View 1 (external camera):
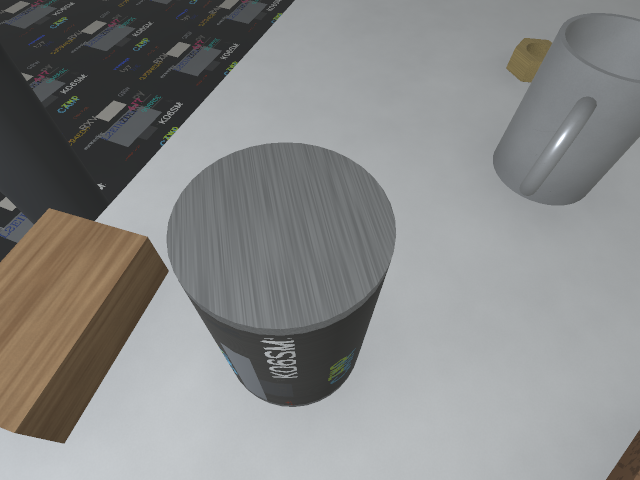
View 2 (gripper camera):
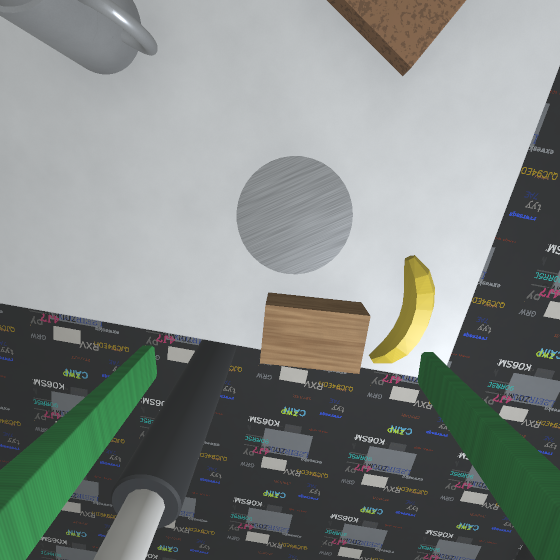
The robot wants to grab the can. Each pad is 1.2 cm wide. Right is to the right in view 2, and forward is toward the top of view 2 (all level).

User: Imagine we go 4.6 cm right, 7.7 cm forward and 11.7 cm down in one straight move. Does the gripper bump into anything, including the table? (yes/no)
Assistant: yes
